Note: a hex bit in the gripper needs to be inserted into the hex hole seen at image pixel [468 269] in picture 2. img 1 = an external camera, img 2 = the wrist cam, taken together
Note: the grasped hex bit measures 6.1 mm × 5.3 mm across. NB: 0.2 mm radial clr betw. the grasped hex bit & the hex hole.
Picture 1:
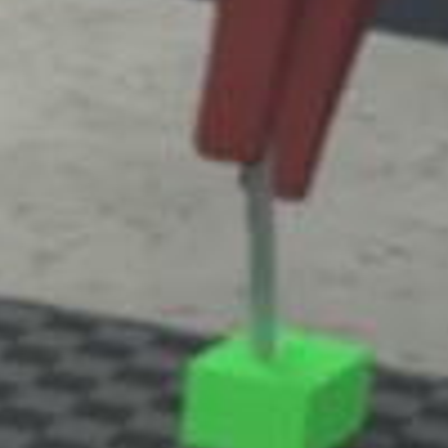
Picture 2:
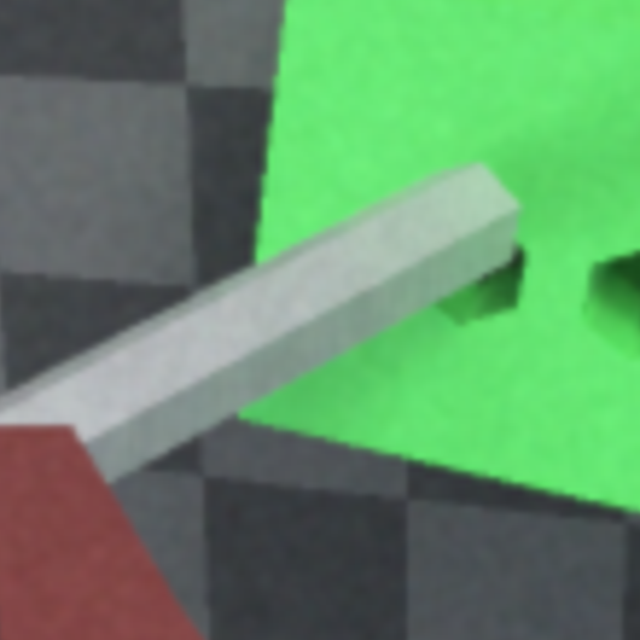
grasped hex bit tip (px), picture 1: (261, 355)
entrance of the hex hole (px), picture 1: (277, 365)
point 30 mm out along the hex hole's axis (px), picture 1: (292, 223)
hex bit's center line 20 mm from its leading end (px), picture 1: (260, 278)
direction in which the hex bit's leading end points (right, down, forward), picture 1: [0.05, 0.76, 0.64]
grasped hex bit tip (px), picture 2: (478, 212)
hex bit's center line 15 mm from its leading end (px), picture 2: (288, 314)
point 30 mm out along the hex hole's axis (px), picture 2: (301, 533)
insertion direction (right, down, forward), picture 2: [0.46, -0.46, 0.76]
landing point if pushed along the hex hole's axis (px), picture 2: (484, 203)
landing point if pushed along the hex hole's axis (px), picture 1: (260, 360)
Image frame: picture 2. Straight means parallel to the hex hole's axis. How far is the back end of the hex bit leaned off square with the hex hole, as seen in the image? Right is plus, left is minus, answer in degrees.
-23°
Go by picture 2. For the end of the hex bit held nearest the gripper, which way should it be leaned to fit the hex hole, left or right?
right
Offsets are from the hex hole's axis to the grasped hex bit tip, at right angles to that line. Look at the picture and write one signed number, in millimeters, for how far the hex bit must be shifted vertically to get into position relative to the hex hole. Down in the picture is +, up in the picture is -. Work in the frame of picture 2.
+3.8 mm
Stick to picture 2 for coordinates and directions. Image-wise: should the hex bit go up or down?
Down
